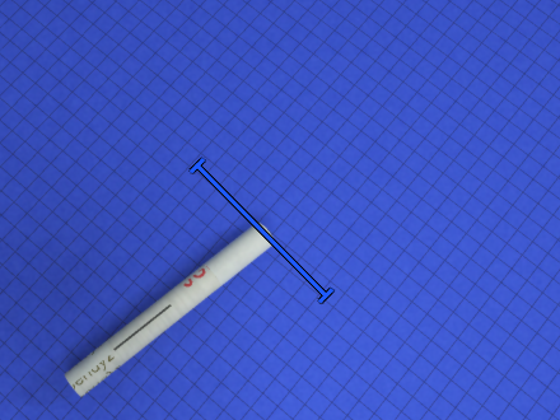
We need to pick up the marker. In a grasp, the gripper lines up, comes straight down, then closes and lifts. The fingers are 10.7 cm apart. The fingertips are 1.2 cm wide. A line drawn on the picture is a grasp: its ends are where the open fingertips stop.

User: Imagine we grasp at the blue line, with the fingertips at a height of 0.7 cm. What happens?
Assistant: It's held firmly, and lifts cleanly.
